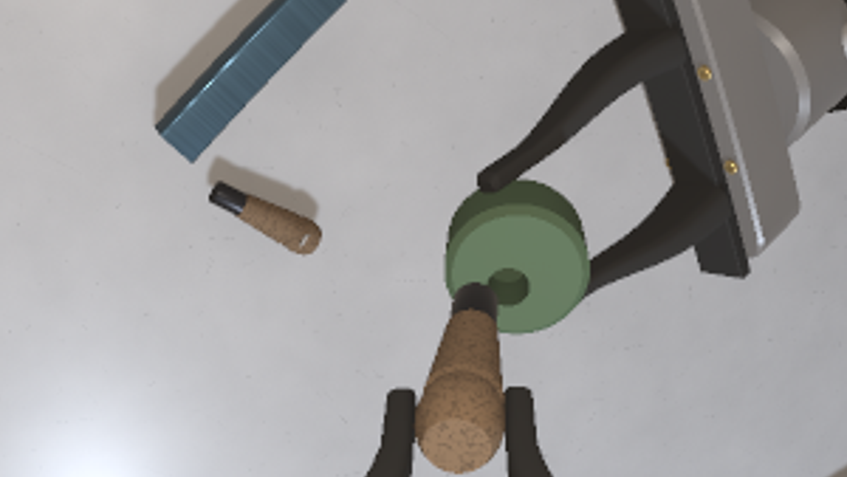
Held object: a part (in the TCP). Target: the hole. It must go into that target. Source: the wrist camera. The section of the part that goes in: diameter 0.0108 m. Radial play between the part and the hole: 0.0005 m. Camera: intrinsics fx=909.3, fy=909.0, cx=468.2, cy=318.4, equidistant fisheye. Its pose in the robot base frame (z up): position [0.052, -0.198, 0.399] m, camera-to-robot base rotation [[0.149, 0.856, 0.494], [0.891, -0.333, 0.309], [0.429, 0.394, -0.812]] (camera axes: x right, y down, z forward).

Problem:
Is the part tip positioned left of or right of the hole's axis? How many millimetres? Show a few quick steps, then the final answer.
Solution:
Tip at x=475, y=301, hole at x=508, y=287
Gap along the axis ≈ 29.5 mm
Pushed straight in, it lands at x=478, y=247
Its miss has a component of 30.3 px left
Scale that way ≈ 3.74 px/mm
Offset = 30.3 / 3.74 = 8.1 mm
Answer: Left, 8.1 mm

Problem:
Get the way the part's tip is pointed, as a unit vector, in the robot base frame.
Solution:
[0.01, 0.50, -0.87]

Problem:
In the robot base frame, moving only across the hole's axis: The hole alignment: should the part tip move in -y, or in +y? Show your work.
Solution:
Move right ≈ 8.1 mm, along [0.14, 0.88, 0.45]
Move away from the camera ≈ 11.9 mm, along [0.99, -0.13, -0.07]
y: 8.1 × 0.88 + 11.9 × -0.13 = 5.6 mm
Answer: +y

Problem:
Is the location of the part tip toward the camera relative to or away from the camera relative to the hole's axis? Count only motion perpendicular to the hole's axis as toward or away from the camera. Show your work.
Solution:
Tip at x=475, y=301, hole at x=508, y=287
Gap along the axis ≈ 29.5 mm
Pushed straight in, it lands at x=478, y=247
Its miss has a component of 39.7 px toward the camera
Scale that way ≈ 3.33 px/mm
Offset = 39.7 / 3.33 = 11.9 mm
Answer: Toward

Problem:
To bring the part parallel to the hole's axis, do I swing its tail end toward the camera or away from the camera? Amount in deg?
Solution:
0°

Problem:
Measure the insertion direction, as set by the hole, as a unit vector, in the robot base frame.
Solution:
[0.00, 0.46, -0.89]

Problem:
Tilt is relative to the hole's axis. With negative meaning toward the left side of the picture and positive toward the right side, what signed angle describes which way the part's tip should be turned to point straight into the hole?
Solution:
-2°
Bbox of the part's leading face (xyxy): [454, 282, 497, 320]
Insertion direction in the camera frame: [0.03, -0.50, 0.86]
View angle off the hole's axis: 28°
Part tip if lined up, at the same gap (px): x=509, y=344
